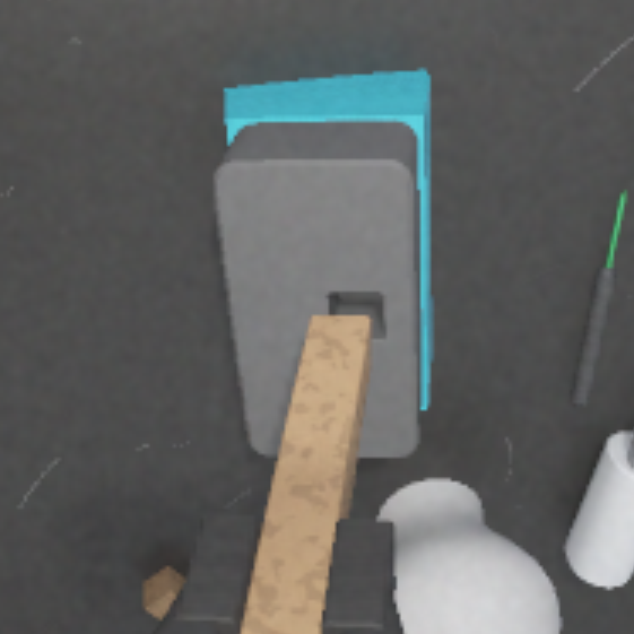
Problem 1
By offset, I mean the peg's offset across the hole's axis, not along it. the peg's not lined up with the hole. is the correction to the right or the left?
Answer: to the right
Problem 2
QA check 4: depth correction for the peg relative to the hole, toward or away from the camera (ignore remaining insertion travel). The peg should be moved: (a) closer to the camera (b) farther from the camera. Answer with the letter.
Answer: b
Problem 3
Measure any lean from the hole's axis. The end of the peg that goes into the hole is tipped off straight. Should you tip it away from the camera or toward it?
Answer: away
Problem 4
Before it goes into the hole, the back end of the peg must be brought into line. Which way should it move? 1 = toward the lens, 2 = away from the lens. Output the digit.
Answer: 1
